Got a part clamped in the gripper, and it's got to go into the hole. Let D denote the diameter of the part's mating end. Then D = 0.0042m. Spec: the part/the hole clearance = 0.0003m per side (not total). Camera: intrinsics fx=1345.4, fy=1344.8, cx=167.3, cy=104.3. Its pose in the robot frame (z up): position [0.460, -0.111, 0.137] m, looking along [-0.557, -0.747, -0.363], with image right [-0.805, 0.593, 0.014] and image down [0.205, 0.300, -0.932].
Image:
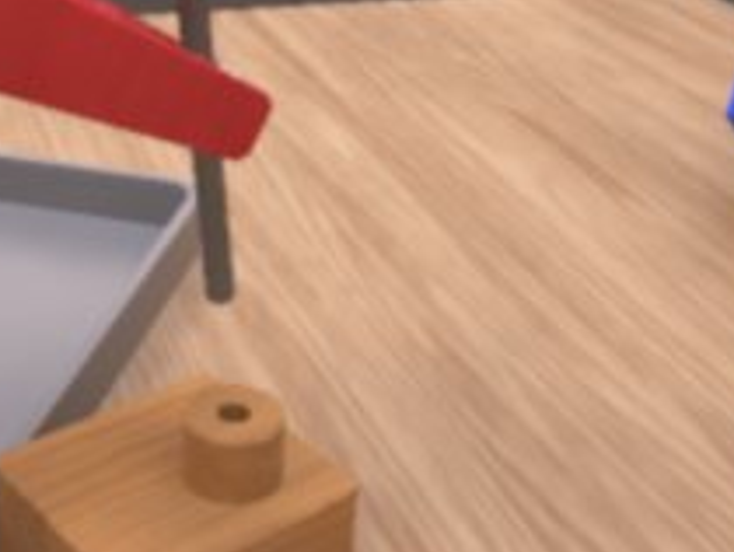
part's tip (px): (221, 299)
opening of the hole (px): (234, 412)
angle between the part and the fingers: 55°
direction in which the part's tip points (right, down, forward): [0.10, 0.91, 0.41]
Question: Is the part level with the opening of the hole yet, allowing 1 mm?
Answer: no
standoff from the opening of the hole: 14.4 mm
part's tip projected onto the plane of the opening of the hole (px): (218, 388)
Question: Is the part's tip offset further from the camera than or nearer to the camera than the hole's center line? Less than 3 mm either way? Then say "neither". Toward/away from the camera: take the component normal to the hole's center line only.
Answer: further
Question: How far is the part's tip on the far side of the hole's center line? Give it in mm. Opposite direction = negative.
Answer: +5.6
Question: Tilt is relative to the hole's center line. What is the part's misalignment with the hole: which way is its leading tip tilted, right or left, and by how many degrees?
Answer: Right, 6 degrees
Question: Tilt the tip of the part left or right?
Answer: Left
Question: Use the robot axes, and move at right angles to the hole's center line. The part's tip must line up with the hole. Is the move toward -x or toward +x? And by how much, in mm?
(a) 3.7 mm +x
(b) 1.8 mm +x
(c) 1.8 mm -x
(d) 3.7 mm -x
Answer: b
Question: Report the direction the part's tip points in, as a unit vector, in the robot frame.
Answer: [-0.12, 0.02, -0.99]
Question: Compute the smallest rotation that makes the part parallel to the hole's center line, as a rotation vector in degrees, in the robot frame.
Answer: [-1, -7, 0]
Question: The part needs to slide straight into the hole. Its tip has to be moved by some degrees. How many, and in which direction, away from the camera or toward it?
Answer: 3 degrees, toward the camera.
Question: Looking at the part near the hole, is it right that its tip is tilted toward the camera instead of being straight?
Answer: No
